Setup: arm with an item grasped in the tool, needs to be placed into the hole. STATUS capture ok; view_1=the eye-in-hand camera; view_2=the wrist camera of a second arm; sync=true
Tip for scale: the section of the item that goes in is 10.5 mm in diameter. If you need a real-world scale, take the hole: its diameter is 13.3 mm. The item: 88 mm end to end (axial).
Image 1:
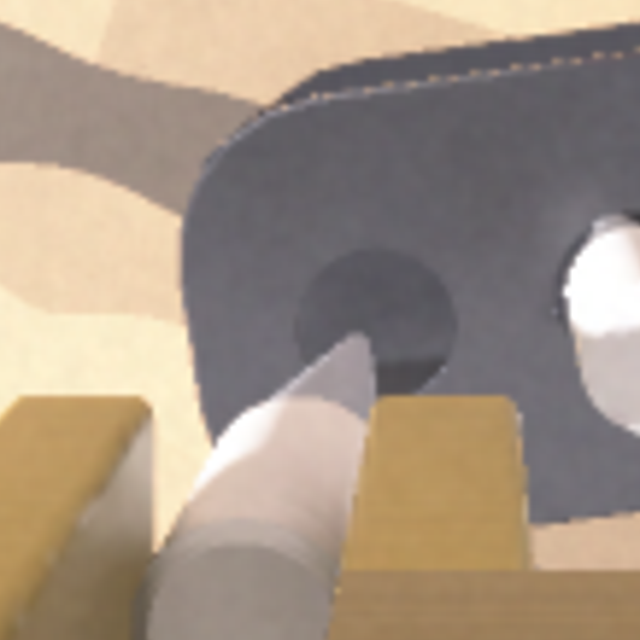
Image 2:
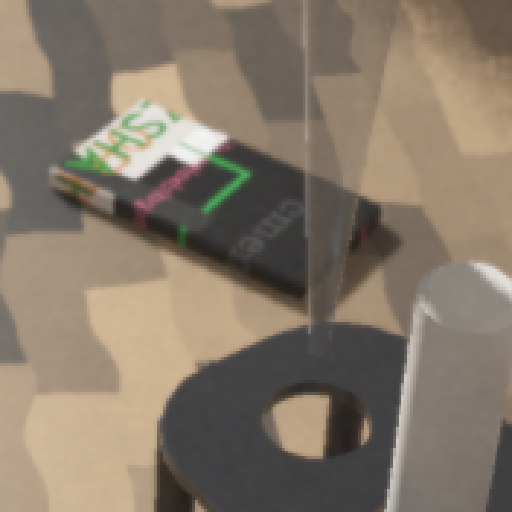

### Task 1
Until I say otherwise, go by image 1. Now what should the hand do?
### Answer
Shift the item 1.1 mm right. Then slide it straight in.
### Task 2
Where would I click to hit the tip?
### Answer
[356, 346]
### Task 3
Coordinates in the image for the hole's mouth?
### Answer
[376, 327]
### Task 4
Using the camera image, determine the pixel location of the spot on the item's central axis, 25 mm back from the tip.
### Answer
[334, 402]
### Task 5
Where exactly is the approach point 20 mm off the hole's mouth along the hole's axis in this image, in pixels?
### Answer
[365, 366]
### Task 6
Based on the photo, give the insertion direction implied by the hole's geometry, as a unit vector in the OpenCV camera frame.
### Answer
[0.01, -0.14, 0.99]
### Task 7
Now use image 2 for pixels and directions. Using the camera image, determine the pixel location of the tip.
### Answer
[318, 351]
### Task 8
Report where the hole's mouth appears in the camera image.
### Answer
[316, 419]
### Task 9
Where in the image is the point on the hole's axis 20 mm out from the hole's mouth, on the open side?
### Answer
[330, 291]
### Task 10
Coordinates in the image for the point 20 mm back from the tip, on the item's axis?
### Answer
[330, 214]
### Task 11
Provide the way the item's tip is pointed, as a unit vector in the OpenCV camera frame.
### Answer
[-0.06, 0.75, 0.65]
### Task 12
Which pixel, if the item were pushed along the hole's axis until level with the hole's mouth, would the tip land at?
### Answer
[311, 413]
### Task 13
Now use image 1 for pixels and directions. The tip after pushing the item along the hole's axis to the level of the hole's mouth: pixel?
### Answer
[362, 327]
